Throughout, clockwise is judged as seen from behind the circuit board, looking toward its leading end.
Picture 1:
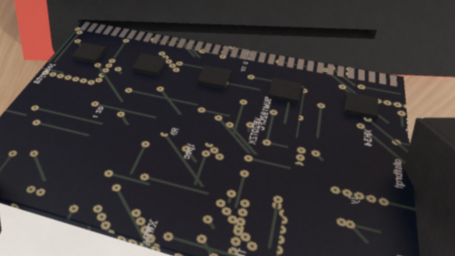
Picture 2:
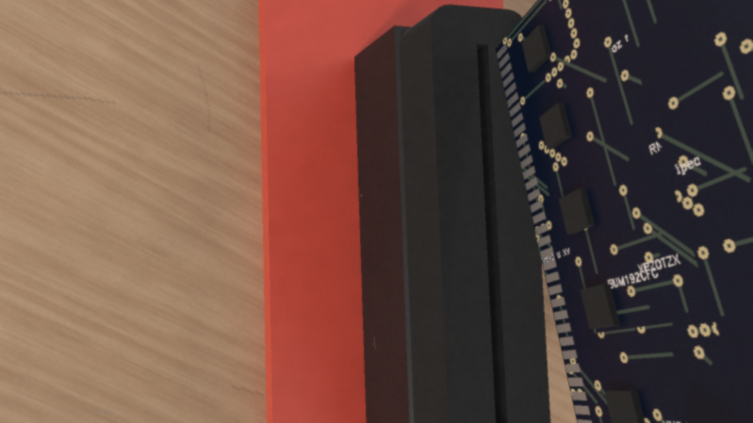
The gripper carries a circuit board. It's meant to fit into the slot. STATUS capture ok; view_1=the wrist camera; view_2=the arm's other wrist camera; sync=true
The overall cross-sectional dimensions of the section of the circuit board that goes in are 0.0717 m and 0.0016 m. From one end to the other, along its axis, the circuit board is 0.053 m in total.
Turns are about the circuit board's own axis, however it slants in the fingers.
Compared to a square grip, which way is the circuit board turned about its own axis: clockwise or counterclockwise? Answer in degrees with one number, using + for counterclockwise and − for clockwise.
2

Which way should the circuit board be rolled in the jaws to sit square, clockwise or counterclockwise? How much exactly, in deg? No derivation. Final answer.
Clockwise, 2 degrees
